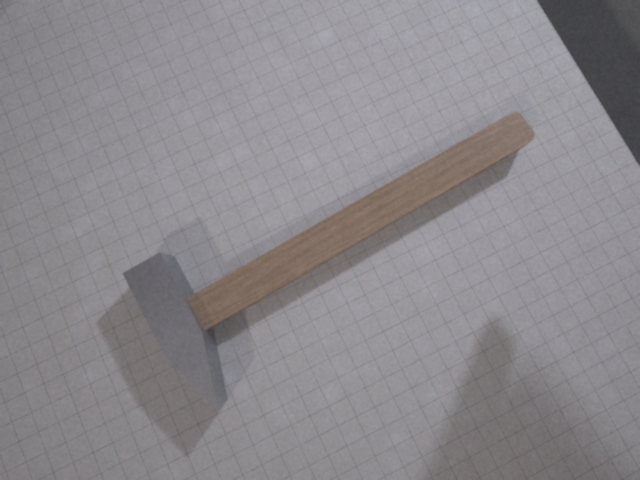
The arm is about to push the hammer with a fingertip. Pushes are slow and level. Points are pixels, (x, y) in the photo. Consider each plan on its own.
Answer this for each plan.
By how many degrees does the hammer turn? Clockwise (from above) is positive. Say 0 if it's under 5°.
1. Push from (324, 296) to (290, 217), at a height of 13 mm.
-26
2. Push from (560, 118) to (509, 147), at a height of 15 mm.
0
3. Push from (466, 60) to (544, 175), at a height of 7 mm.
12
